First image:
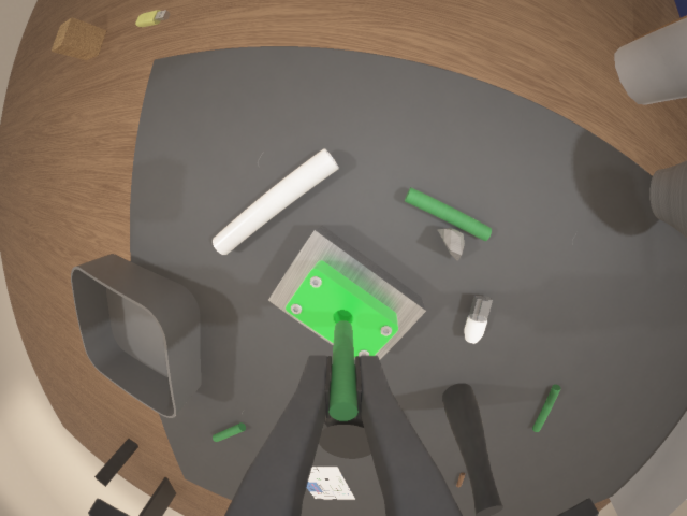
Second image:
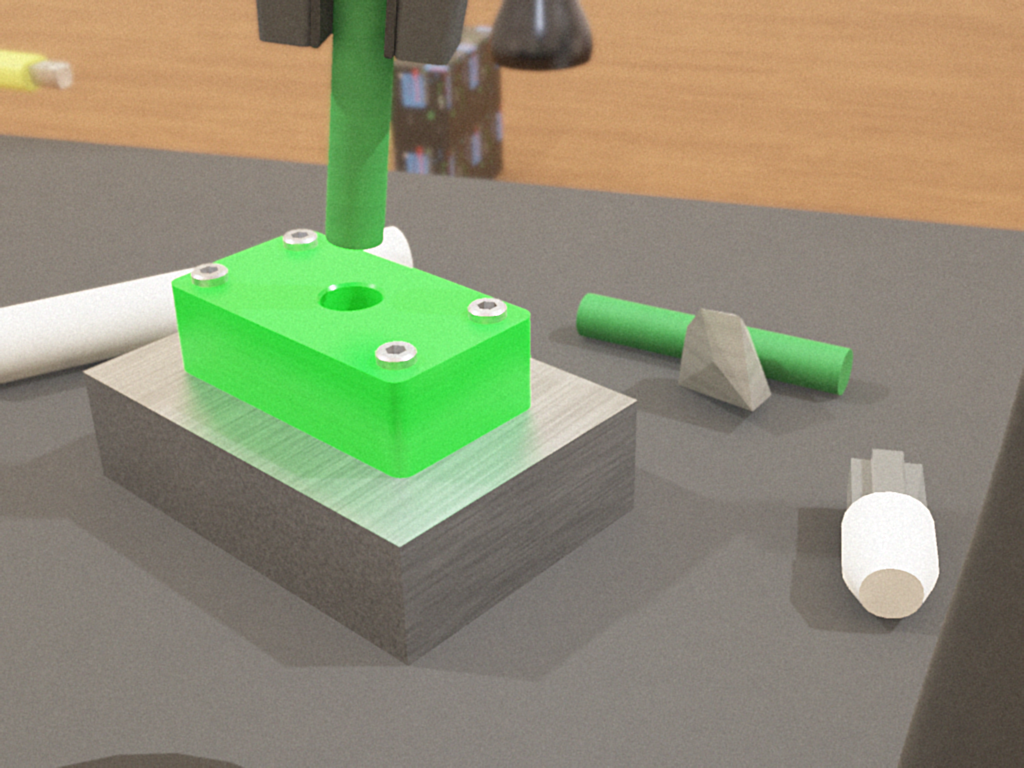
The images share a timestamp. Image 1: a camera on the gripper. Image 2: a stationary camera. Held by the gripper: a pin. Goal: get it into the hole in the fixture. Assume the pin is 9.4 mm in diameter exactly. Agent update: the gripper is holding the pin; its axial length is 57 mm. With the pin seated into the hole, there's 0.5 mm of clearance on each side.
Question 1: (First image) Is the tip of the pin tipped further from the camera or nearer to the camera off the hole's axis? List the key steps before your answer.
If it were straight, the pin would be seen about 30° from end-on
It's seen about 29° from end-on
Its rear end leans 30 - 29 = 1° nearer to the camera, so its tip points further from the camera
Answer: Further

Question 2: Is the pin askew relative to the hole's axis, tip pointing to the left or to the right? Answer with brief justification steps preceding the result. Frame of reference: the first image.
Tip at [343, 328]
50 mm back along its center line: [343, 397]
If it were straight, that would be at [325, 396]
The difference has a component of 17.2 px to the right
At about 2.88 px/mm, that's 17.2 / 2.88 = 6.0 mm
Its rear end leans asin(6.0 / 50) = 7° that way, so its tip points to the left
Answer: Left

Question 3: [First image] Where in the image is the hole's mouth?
[343, 318]

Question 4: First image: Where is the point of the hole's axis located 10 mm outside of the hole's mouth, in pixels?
[340, 327]

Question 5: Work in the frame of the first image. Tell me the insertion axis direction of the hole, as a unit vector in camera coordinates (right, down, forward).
[0.12, -0.25, 0.96]

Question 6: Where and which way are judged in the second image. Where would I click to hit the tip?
[354, 238]

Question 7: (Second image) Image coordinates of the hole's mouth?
[350, 296]

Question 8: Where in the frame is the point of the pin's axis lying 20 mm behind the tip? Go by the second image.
[360, 117]

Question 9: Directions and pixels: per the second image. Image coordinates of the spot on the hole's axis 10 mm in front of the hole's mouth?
[346, 239]

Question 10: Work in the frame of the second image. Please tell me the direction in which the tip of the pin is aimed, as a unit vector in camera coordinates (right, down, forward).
[-0.10, 0.86, 0.50]

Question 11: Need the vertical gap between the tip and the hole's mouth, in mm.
10.5

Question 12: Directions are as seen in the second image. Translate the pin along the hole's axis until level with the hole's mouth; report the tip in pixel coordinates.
[359, 297]

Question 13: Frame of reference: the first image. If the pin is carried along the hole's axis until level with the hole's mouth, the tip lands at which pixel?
[345, 319]

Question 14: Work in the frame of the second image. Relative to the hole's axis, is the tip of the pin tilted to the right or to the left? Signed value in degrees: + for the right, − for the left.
-7

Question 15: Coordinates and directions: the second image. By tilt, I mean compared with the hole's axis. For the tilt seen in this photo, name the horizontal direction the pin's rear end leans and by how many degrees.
Right, 7°
